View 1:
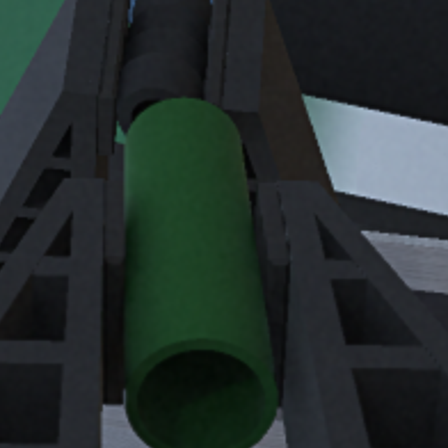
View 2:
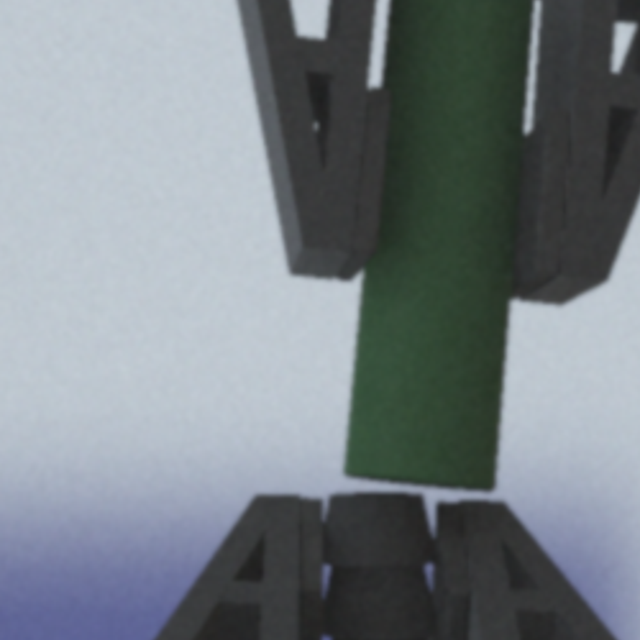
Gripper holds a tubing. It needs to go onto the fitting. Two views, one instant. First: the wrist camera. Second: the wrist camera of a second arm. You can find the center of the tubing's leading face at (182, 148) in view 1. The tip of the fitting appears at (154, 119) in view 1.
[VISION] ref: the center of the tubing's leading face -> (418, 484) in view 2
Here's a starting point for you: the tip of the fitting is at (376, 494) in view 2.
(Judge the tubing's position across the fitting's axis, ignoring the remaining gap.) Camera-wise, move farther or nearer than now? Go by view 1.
Nearer
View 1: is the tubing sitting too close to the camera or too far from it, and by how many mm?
too far from the camera, 2.7 mm
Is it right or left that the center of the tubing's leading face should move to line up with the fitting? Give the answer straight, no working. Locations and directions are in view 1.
left
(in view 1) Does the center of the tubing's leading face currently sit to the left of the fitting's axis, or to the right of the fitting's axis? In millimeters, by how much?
right, 3.9 mm
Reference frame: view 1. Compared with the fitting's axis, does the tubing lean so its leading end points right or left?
left
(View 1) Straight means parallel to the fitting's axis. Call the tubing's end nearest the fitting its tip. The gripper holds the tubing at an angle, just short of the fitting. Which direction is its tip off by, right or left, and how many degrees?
Left, 6 degrees
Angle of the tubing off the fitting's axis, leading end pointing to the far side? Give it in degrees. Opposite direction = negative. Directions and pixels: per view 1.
+5
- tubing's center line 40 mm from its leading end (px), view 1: (198, 358)
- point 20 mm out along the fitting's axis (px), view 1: (134, 218)
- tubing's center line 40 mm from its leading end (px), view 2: (456, 61)
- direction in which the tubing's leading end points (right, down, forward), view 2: [-0.11, 0.98, -0.17]
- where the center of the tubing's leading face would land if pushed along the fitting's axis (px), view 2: (418, 495)
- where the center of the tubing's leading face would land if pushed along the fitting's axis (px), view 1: (183, 143)
